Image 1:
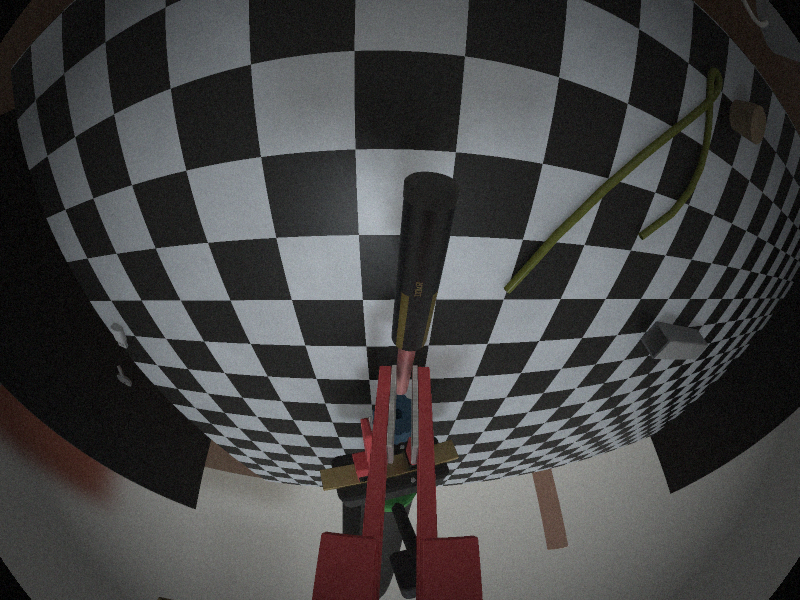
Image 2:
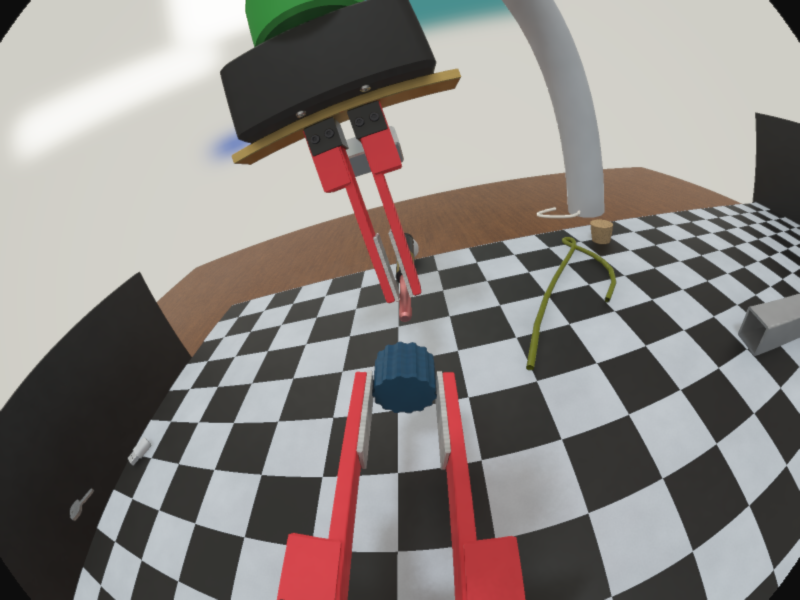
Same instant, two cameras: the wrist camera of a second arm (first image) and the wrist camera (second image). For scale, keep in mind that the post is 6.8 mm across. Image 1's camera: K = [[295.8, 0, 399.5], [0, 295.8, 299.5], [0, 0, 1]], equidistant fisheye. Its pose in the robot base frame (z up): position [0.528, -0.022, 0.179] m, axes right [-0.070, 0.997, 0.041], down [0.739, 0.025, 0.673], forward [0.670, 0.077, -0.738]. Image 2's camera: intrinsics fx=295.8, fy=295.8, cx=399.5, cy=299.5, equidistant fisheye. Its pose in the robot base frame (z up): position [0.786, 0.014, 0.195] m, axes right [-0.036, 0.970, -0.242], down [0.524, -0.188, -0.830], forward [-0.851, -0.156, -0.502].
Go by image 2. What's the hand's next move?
It's lined up and straight, so slide it straight on.
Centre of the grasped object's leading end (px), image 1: (396, 413)
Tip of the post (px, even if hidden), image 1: (400, 389)
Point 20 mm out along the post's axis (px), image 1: (397, 405)
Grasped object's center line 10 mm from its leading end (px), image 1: (395, 419)
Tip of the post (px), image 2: (405, 318)
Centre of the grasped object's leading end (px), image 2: (404, 362)
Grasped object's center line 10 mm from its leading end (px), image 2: (404, 379)
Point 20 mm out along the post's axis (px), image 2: (404, 344)
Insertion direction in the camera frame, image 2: [0.02, -0.58, 0.81]
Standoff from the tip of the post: 32.3 mm
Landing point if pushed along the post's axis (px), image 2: (405, 318)
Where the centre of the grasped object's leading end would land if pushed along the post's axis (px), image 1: (400, 389)
